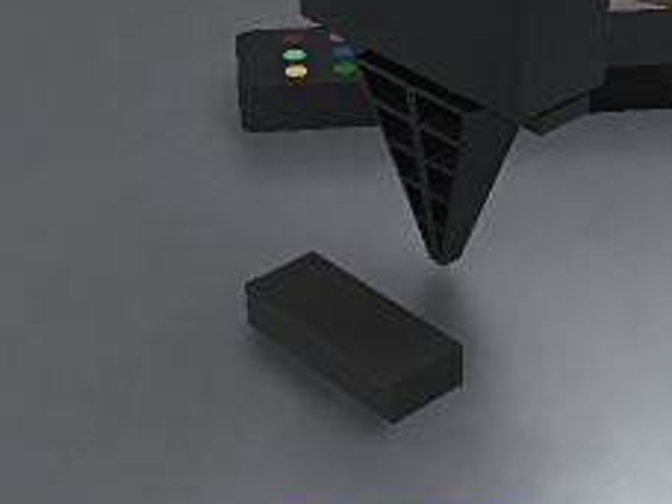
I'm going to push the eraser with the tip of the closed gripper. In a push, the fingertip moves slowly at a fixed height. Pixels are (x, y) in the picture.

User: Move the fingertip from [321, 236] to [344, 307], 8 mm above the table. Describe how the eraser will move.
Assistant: It slides, and turns counterclockwise by about 15° (seen from above).
